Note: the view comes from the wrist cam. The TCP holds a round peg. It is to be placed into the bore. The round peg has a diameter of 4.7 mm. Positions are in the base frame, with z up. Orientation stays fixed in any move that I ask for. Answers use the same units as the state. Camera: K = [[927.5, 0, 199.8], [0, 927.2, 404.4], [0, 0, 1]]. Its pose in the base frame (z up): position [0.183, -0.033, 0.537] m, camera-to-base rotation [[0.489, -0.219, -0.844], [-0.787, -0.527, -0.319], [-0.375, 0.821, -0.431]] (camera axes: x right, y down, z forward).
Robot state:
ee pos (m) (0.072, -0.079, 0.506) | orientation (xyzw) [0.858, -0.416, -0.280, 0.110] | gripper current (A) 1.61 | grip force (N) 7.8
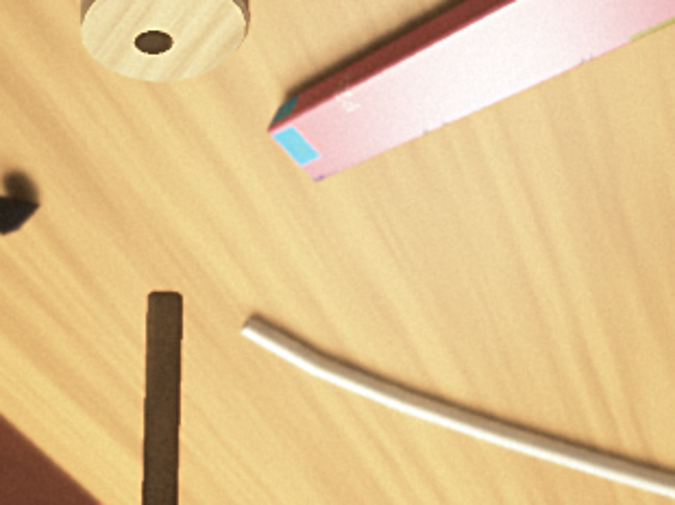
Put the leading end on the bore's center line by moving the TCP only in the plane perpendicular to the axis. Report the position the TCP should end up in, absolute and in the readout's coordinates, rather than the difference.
(0.076, -0.077, 0.507)
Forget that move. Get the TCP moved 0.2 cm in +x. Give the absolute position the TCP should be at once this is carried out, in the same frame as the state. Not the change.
(0.074, -0.079, 0.506)
